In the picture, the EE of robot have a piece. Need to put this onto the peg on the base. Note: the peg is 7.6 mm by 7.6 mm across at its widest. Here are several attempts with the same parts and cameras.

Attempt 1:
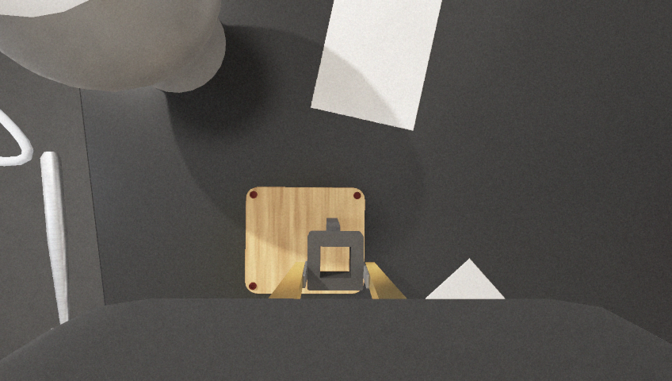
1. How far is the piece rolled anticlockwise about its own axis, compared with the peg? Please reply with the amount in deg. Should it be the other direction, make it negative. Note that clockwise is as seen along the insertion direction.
0.0
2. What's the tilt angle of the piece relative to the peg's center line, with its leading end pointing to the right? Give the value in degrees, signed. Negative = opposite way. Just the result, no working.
0.0
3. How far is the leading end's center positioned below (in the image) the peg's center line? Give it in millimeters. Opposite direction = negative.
7.5
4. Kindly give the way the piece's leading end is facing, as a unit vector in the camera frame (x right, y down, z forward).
[-0.02, 0.00, 1.00]
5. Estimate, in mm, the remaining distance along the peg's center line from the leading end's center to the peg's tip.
Hard to tell from nearly end-on: probably 9 to 29 mm. A side view would help.

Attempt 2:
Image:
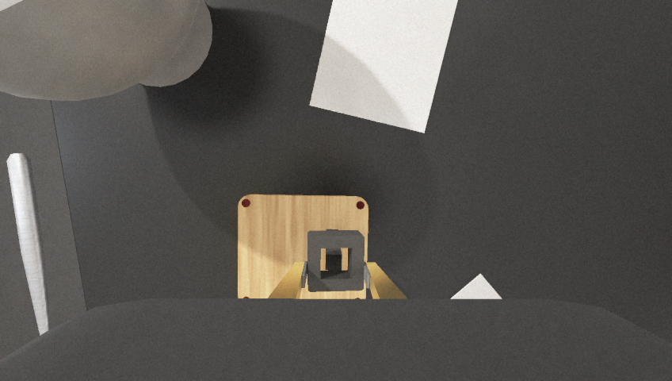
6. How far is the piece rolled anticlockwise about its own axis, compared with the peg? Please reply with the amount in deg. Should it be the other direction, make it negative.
0.6
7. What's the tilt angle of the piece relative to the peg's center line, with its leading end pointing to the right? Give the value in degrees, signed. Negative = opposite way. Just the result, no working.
-4.7
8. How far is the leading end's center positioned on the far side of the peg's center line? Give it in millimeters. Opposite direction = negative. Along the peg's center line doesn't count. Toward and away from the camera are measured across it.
-4.1
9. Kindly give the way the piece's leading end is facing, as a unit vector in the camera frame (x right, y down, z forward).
[-0.10, -0.07, 0.99]
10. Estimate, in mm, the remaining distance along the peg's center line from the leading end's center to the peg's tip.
3.6 mm

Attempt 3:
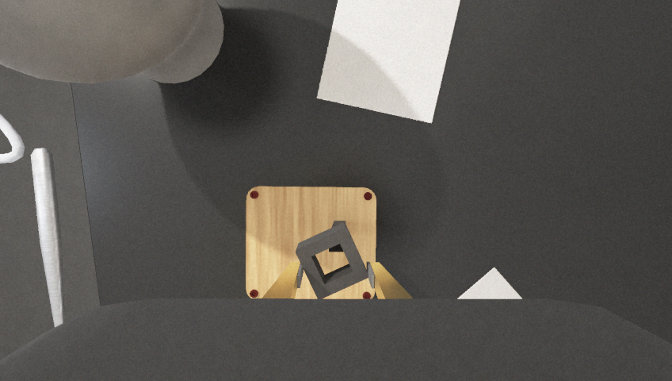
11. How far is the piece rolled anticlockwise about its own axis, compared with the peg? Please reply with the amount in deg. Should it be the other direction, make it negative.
25.2
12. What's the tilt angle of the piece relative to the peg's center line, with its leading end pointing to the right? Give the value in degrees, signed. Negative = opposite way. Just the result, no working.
-3.1
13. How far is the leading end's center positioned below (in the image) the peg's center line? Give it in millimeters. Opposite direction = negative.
5.2
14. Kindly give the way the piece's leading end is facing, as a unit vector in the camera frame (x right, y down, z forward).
[-0.02, -0.09, 1.00]
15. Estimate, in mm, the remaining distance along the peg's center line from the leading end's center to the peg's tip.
Hard to tell from nearly end-on: probably 0 to 6 mm. A side view would help.

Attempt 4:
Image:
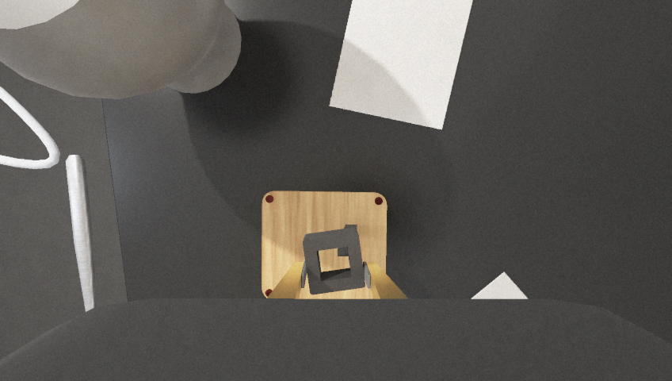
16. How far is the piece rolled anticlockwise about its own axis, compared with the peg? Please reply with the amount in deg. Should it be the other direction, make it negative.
8.4
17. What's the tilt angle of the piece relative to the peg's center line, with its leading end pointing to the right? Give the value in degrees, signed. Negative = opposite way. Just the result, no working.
-6.4
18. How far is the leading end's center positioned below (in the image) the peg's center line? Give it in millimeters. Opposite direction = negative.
1.3
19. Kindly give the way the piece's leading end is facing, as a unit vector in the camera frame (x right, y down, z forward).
[-0.02, -0.09, 1.00]
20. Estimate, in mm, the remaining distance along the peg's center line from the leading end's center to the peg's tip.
Hard to tell from nearly end-on: probably 0 to 14 mm. A side view would help.

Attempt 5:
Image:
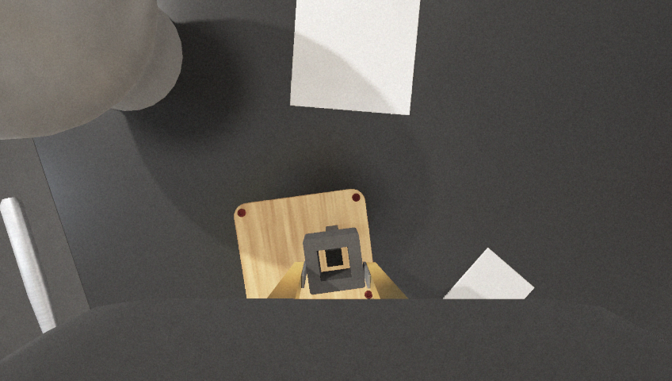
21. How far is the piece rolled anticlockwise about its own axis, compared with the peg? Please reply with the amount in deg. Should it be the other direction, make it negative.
0.0
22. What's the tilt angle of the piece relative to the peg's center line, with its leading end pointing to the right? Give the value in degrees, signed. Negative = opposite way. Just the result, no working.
0.0
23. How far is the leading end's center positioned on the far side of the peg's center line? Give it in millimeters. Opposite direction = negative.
-1.5
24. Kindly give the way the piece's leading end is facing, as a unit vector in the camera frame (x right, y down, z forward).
[-0.02, -0.09, 1.00]
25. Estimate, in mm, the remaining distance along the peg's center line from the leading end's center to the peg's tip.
1.3 mm

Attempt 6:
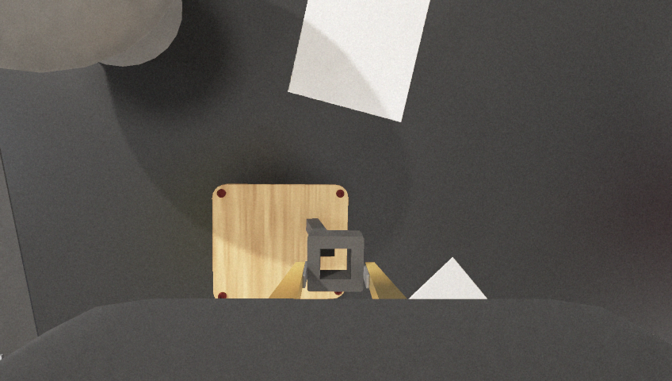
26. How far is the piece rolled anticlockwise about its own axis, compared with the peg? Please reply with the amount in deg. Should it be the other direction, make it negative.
0.6
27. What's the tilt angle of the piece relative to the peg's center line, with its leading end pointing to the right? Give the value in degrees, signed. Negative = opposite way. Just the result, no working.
9.0
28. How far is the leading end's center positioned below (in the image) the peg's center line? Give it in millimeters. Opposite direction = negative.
2.9
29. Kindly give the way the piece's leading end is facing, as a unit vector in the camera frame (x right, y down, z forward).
[-0.02, -0.09, 1.00]
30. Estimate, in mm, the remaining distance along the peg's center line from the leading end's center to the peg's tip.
2.5 mm

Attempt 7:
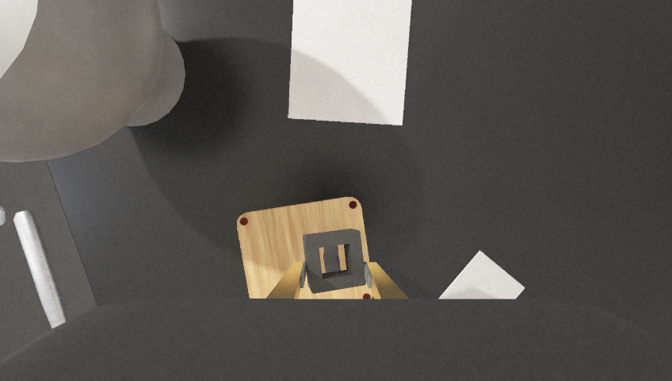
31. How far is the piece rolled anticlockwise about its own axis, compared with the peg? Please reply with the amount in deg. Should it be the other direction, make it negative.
-2.7
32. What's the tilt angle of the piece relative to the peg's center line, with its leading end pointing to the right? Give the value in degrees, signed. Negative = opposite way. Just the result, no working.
-10.0
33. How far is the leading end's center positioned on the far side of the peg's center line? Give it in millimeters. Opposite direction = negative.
-7.0
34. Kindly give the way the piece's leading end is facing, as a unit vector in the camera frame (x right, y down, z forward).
[-0.19, 0.05, 0.98]
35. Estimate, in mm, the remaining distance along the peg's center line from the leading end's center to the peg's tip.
11.2 mm

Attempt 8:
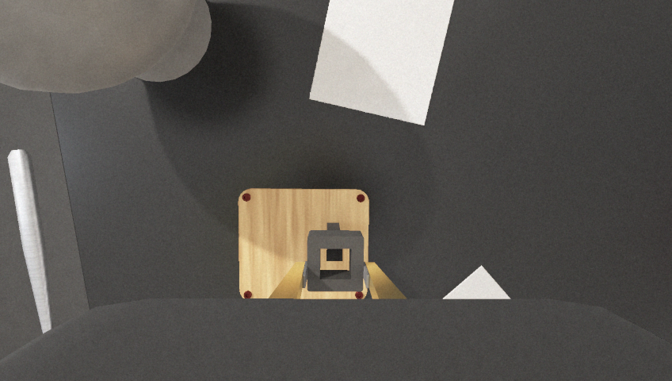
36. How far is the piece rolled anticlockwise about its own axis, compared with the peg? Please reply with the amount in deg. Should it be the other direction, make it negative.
0.0
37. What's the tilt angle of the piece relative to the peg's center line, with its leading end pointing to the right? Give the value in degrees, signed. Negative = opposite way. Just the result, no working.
0.0
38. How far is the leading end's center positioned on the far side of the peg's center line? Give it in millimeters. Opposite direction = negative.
0.0
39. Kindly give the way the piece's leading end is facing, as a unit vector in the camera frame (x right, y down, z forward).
[-0.02, -0.09, 1.00]
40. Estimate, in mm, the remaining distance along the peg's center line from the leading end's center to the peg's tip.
4.4 mm
